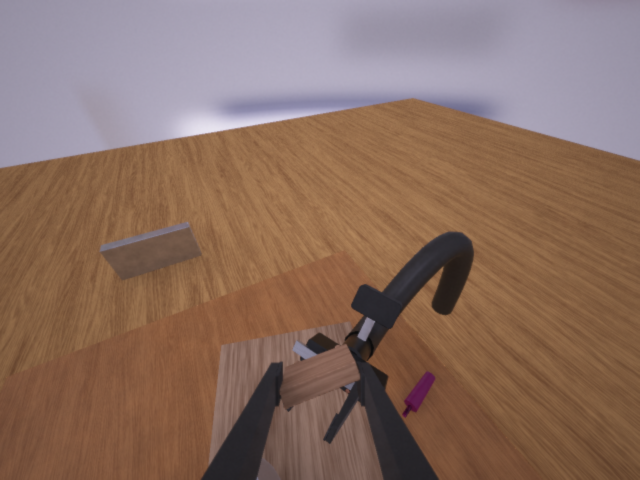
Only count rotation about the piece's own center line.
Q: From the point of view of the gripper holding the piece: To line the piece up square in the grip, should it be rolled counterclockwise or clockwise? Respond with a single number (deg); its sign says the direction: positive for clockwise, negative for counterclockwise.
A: 20
